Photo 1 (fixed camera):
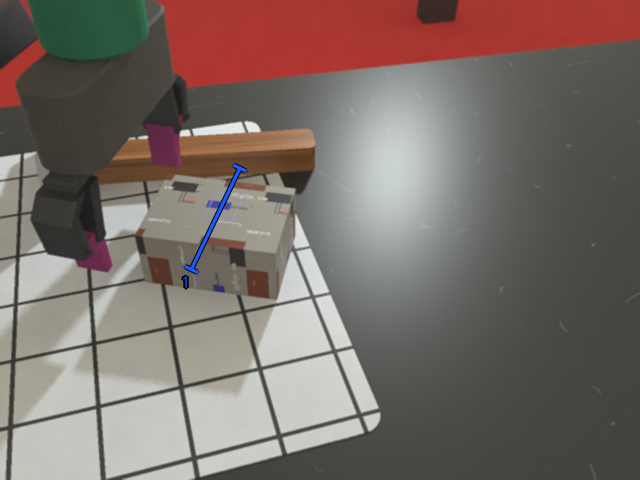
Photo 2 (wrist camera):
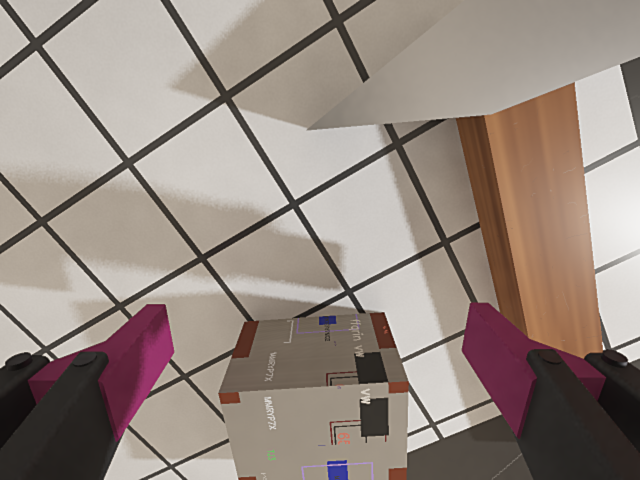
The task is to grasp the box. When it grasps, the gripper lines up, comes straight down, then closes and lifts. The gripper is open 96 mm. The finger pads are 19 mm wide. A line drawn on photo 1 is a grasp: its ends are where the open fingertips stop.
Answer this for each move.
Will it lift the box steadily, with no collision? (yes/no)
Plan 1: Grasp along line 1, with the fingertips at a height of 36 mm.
yes
